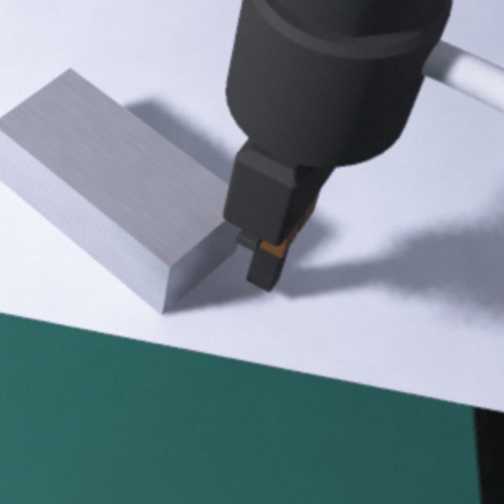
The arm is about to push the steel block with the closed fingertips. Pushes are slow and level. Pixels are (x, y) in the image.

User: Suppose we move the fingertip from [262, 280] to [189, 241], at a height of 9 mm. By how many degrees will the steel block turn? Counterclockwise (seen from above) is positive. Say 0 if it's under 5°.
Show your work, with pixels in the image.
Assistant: In the image, it goes mostly left.
The center of mass is at [114, 187]. Projected to the push's height, it's at [113, 202].
The push's line passes through the center of mass.
Pushing left, through the center of mass, slides it with almost no turn.
Answer: 0
